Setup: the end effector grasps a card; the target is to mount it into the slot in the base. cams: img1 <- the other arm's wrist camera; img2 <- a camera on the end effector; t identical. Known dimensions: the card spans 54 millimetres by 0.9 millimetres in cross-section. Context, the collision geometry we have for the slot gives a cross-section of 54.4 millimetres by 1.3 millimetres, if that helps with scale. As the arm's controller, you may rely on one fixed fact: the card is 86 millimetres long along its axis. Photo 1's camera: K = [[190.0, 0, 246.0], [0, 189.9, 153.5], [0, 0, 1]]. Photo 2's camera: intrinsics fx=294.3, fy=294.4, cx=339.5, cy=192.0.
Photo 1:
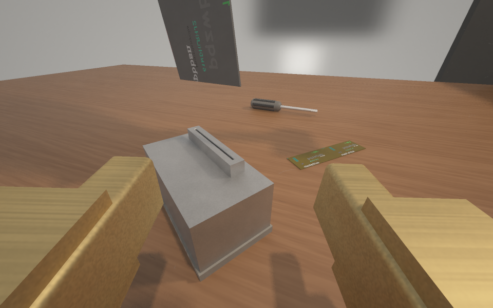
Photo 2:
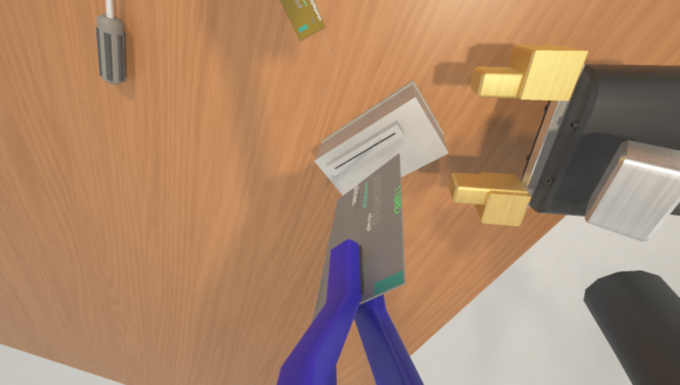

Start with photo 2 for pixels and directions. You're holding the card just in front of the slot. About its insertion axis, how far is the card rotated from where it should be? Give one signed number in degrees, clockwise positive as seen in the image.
-10°

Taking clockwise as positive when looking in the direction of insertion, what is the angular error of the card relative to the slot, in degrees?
-10°

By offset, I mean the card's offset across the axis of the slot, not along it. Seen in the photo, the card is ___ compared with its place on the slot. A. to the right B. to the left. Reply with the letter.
A

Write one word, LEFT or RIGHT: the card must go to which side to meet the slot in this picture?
LEFT

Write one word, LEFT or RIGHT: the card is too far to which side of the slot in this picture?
RIGHT

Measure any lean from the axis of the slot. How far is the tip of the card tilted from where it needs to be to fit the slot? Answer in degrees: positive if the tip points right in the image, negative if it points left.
-2°

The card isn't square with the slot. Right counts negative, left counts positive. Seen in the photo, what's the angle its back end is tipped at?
-2°

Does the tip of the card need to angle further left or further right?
Further right

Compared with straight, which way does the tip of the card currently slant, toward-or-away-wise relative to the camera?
Toward the camera

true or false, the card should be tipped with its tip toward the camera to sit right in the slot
false

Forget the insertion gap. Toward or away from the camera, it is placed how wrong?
Too much toward the camera
